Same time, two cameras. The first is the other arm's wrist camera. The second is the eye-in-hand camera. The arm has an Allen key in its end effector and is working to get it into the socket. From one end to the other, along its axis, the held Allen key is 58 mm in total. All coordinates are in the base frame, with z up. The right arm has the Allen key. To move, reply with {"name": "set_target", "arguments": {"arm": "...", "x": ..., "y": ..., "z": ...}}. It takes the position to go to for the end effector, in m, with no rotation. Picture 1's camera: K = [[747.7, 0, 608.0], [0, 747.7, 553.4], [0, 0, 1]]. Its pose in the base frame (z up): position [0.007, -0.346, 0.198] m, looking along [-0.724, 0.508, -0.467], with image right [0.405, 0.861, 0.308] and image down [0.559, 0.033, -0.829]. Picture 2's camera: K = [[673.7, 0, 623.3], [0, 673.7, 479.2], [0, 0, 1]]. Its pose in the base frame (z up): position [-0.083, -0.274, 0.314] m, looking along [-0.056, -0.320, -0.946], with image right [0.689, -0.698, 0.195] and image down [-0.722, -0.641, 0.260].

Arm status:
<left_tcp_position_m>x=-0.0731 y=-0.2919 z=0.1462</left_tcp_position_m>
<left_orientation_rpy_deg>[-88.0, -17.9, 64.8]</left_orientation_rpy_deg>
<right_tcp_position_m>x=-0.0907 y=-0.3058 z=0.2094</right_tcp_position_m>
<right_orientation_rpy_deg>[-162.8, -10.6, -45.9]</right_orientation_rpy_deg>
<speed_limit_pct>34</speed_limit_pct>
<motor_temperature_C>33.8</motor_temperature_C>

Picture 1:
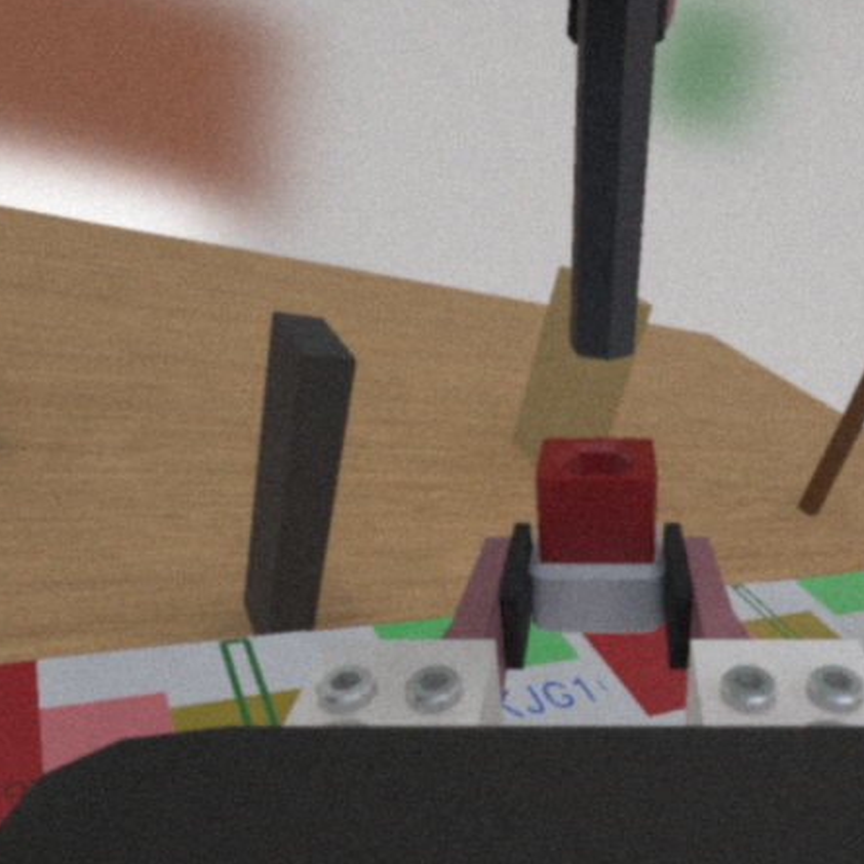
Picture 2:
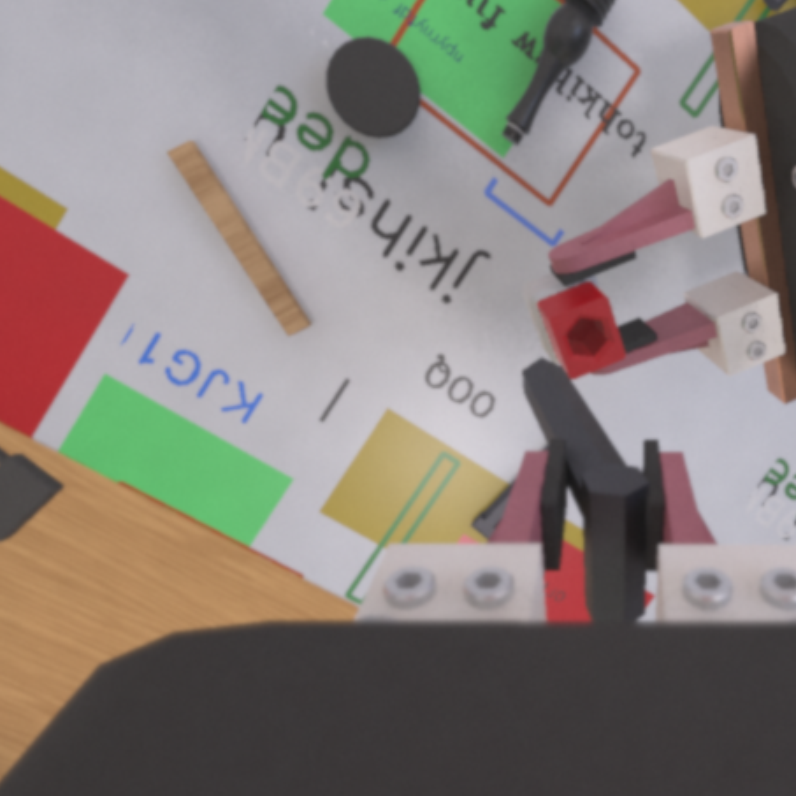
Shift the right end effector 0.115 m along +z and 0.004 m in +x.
{"name": "set_target", "arguments": {"arm": "right", "x": -0.0867, "y": -0.3058, "z": 0.3244}}
